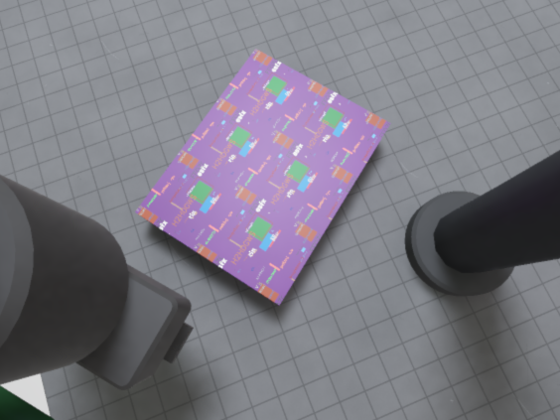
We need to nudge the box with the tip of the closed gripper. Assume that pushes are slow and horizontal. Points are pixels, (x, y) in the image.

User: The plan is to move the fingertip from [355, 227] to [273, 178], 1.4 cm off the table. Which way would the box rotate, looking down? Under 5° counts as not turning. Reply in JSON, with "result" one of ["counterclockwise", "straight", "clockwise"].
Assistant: {"result": "straight"}
